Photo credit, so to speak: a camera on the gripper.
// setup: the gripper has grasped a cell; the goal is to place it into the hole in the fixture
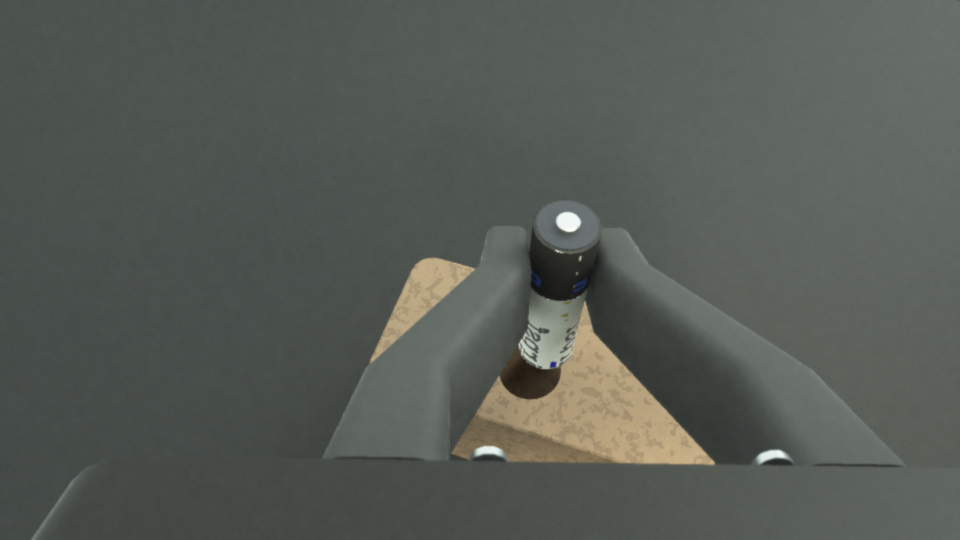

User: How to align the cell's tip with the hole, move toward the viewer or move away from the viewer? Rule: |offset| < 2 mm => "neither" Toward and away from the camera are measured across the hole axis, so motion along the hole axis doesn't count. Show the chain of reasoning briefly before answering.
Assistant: Tip at (545, 345), hole at (529, 369)
Gap along the axis ≈ 11.0 mm
Pushed straight in, it lands at (543, 362)
Its miss has a component of 8.5 px away from the viewer
Scale that way ≈ 3.37 px/mm
Offset = 8.5 / 3.37 = 2.5 mm
Final answer: Toward
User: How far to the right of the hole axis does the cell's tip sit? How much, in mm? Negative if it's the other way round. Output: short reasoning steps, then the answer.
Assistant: Tip at (545, 345), hole at (529, 369)
Gap along the axis ≈ 11.0 mm
Pushed straight in, it lands at (543, 362)
Its miss has a component of 13.7 px to the right
Scale that way ≈ 3.65 px/mm
Offset = 13.7 / 3.65 = 3.8 mm
Final answer: 3.8
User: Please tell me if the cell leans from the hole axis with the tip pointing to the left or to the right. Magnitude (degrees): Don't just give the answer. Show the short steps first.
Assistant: Tip at (545, 345)
50 mm back along its center line: (567, 224)
If it were straight, that would be at (553, 242)
The difference has a component of 13.1 px to the right
At about 4.93 px/mm, that's 13.1 / 4.93 = 2.7 mm
Its back end leans asin(2.7 / 50) = 3° that way, so its tip points to the left
Final answer: 3° left
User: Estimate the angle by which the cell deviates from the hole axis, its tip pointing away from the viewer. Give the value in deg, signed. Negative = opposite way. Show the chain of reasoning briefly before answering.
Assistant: Tip at (545, 345)
50 mm back along its center line: (567, 224)
If it were straight, that would be at (553, 242)
The difference has a component of 19.2 px away from the viewer
At about 4.08 px/mm, that's 19.2 / 4.08 = 4.7 mm
Its back end leans asin(4.7 / 50) = 5° that way, so its tip points toward the viewer
Final answer: -5
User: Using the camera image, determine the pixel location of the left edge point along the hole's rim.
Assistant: (498, 367)
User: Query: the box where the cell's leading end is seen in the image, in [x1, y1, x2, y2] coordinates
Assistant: [518, 322, 572, 369]
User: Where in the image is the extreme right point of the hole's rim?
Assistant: (560, 372)
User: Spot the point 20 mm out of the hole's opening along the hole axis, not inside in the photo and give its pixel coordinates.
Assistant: (530, 338)
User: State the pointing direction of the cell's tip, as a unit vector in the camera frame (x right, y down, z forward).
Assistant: [-0.02, 0.58, 0.81]
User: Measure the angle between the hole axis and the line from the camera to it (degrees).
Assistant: 23
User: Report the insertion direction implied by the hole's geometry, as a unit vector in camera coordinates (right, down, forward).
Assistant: [0.04, 0.51, 0.86]
